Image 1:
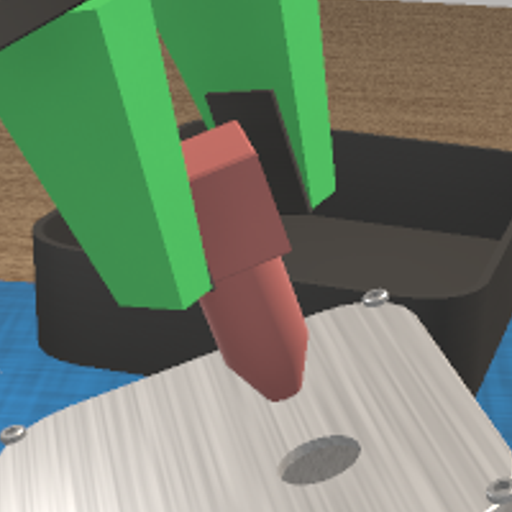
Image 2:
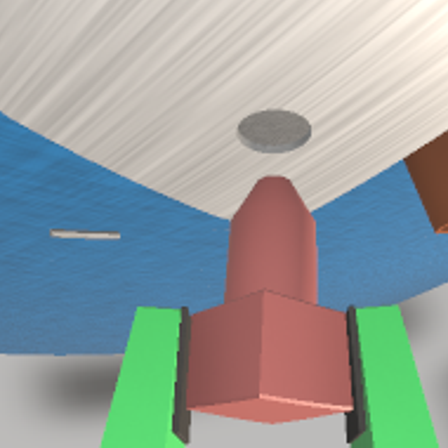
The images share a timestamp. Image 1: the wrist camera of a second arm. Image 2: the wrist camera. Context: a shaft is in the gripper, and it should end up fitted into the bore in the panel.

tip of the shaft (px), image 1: (283, 390)
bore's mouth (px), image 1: (318, 459)
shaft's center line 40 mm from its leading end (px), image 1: (204, 189)
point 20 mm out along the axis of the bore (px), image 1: (285, 366)
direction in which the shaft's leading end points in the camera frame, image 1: [0.31, 0.77, 0.56]
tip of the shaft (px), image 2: (274, 184)
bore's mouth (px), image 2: (274, 132)
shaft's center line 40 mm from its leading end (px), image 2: (268, 380)
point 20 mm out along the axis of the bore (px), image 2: (275, 212)
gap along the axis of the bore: 15 mm
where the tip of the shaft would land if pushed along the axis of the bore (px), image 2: (273, 126)
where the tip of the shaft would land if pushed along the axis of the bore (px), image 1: (308, 459)

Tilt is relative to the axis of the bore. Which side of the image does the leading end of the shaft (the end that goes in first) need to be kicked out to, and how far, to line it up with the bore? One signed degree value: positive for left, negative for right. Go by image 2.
2°

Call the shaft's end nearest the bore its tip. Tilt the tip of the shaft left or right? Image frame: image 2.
Left

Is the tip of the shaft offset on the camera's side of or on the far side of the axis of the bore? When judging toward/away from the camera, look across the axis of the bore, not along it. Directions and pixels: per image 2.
camera's side

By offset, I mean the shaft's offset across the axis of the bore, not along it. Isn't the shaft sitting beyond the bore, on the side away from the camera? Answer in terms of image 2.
No

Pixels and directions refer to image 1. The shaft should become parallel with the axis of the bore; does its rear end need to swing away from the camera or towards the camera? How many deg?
away, 1°
